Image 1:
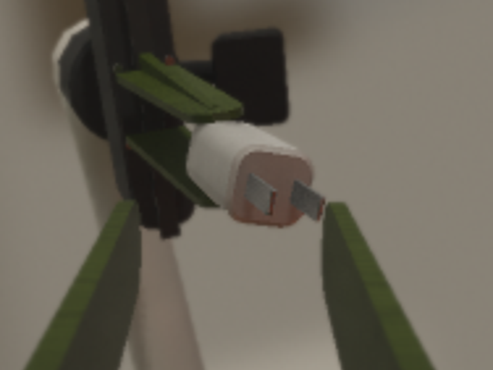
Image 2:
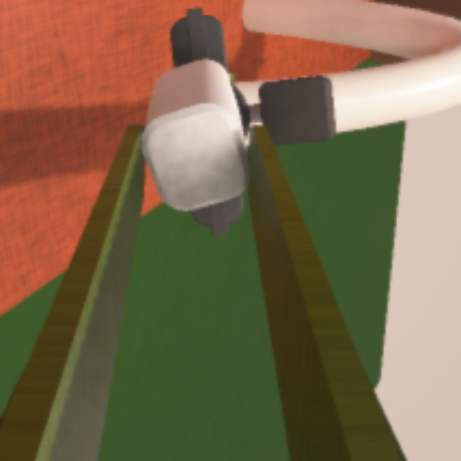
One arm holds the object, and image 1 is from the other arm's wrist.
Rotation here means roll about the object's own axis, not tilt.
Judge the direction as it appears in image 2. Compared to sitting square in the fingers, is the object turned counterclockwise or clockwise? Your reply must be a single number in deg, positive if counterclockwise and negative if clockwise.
19

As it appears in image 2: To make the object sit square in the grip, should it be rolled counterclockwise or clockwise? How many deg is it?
19 deg clockwise

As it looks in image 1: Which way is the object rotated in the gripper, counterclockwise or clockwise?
clockwise

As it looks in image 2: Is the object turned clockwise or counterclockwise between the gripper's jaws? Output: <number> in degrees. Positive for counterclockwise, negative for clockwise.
19
